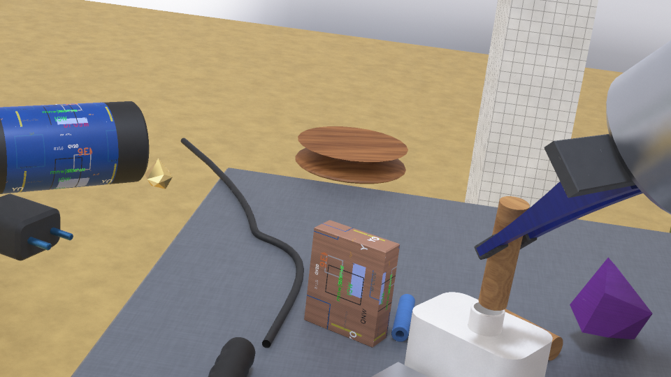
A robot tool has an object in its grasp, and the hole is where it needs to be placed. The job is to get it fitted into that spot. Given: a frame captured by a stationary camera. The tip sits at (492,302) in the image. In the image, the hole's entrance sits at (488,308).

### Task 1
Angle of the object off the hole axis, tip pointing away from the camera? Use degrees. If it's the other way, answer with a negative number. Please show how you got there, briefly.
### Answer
If it were straight, the object would be seen about 65° from end-on
It's seen about 60° from end-on
Its upper end leans 65 - 60 = 5° towards the camera, so its tip points away from the camera
Answer: 5

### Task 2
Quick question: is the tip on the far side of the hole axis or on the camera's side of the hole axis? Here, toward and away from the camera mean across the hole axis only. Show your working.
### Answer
Tip at (492,302), hole at (488,308)
Gap along the axis ≈ 9.7 mm
Pushed straight in, it lands at (489,320)
Its miss has a component of 11.5 px towards the camera
Scale that way ≈ 0.88 px/mm
Offset = 11.5 / 0.88 = 13.1 mm
Answer: Camera's side

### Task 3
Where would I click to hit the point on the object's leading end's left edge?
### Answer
(478,299)

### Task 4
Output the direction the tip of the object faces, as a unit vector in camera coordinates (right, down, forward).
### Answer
[-0.12, 0.90, 0.42]

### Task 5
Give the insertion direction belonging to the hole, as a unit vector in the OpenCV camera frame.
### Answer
[-0.11, 0.93, 0.35]

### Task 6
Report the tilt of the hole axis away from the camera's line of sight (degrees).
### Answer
64

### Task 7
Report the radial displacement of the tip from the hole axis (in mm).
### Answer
13.1
